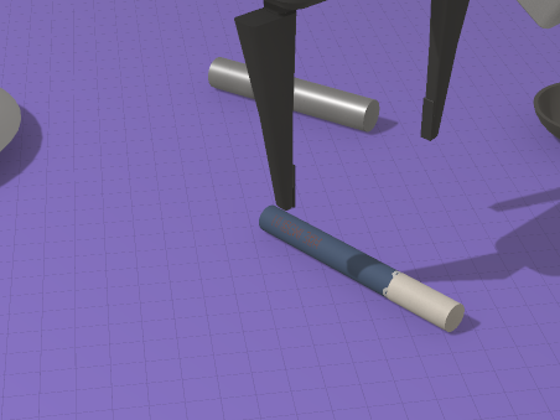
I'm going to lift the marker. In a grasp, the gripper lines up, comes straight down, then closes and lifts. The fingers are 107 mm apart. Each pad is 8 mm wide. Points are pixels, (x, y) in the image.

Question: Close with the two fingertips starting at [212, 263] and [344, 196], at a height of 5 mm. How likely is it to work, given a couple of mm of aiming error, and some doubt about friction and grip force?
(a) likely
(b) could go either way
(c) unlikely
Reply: a
